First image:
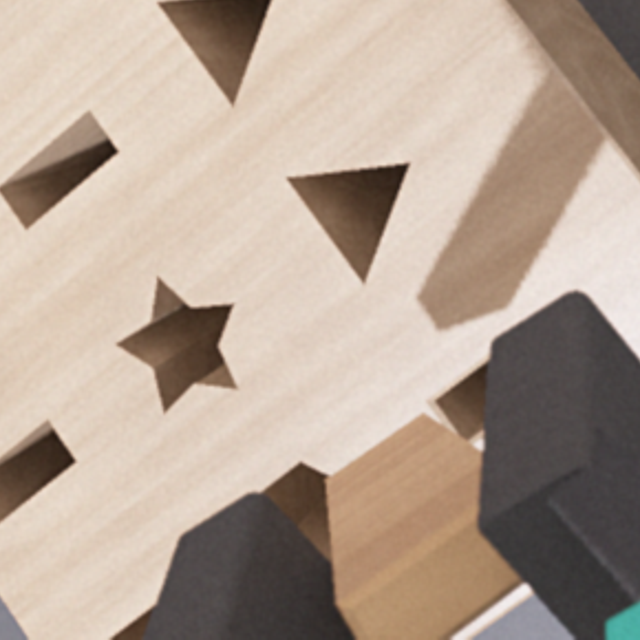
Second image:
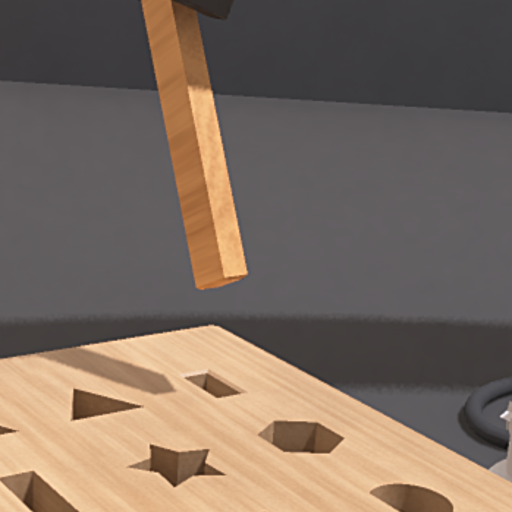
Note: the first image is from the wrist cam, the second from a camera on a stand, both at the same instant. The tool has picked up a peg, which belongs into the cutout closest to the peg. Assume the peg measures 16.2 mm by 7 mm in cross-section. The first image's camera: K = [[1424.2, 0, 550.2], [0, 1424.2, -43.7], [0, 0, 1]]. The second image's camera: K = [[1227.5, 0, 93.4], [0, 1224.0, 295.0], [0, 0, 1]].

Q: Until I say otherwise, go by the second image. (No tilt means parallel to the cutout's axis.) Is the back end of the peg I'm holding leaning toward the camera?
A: No.

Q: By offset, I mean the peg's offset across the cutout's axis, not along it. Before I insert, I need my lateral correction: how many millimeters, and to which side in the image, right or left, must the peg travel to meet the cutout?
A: 0.7 mm, left

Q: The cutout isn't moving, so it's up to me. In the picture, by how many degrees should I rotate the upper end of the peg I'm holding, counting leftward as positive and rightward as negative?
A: -15°

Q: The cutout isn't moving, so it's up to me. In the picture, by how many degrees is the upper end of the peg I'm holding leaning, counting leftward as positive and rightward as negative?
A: 15°

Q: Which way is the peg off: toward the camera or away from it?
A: Toward the camera, 6.7 mm.
